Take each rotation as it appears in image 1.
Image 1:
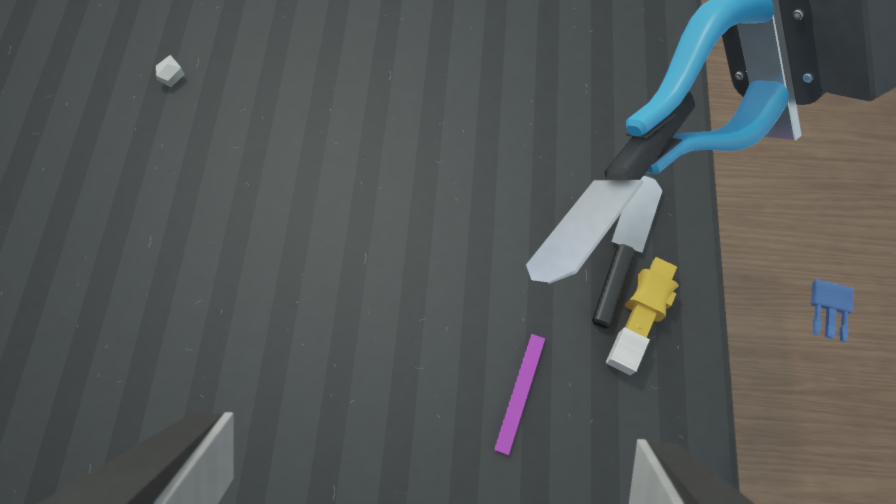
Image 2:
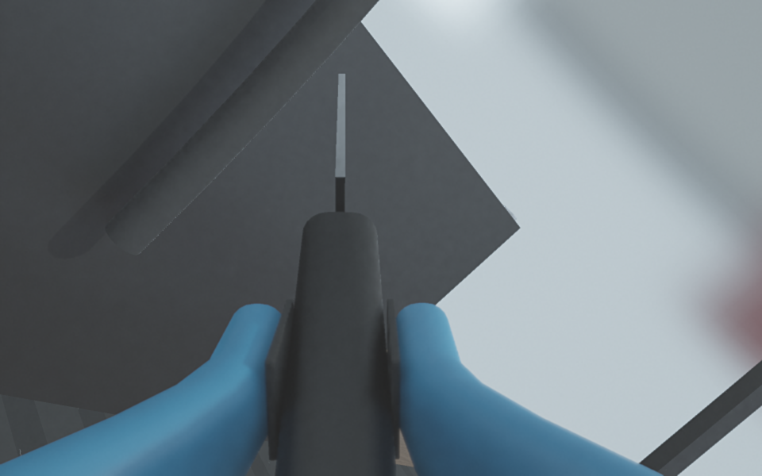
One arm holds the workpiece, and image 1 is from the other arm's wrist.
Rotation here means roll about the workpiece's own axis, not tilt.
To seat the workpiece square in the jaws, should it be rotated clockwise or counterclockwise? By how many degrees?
Clockwise, 1.6 degrees
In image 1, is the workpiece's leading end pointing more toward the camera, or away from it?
Toward
